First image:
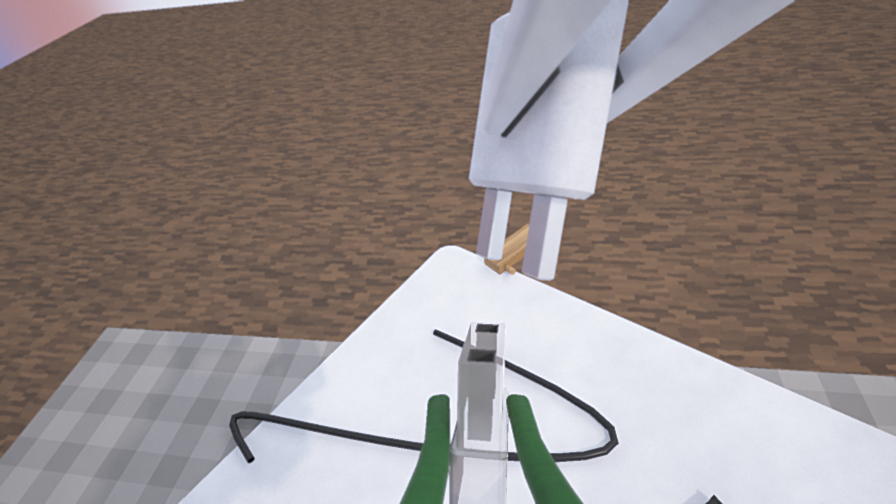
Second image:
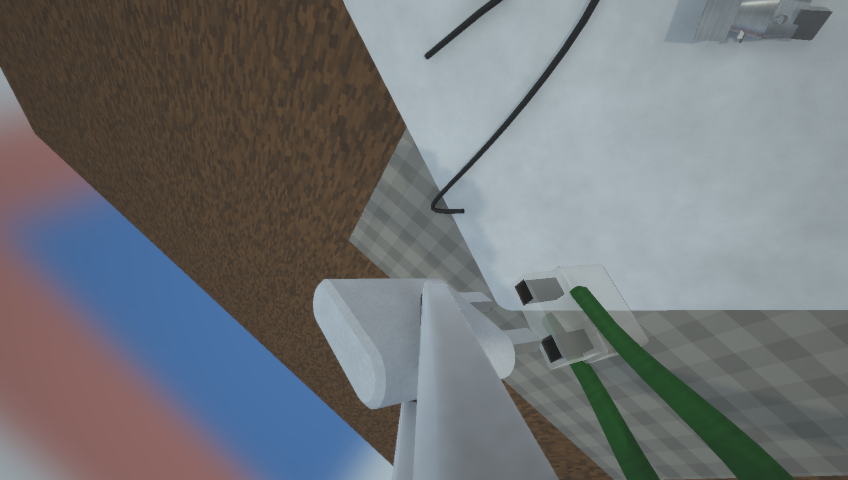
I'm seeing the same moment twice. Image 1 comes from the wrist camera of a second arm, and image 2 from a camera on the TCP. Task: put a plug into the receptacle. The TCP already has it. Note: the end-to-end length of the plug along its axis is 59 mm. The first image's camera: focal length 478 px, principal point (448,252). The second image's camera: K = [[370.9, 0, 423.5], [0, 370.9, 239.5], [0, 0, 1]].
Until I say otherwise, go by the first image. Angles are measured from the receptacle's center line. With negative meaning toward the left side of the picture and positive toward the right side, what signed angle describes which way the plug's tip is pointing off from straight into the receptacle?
-7°
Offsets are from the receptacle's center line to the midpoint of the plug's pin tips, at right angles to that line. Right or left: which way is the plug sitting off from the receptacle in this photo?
right
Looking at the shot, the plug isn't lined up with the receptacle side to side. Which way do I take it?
Left
